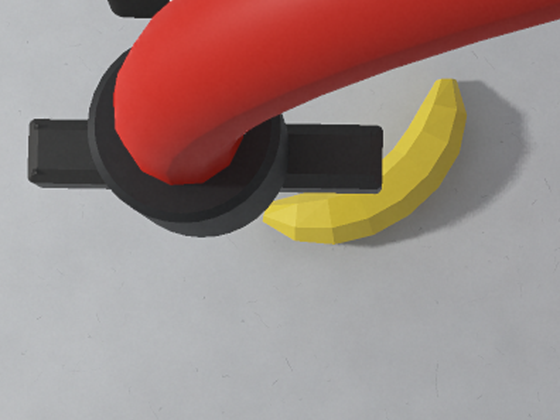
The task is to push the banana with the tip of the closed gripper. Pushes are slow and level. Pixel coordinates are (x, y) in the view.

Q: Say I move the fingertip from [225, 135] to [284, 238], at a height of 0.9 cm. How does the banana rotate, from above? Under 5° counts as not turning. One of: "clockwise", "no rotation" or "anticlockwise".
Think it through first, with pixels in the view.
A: In the view, it goes mostly down.
The center of mass is at [383, 180].
The push's line passes left of the center of mass.
Pushing down, left of the center of mass, turns it counterclockwise.
Answer: anticlockwise
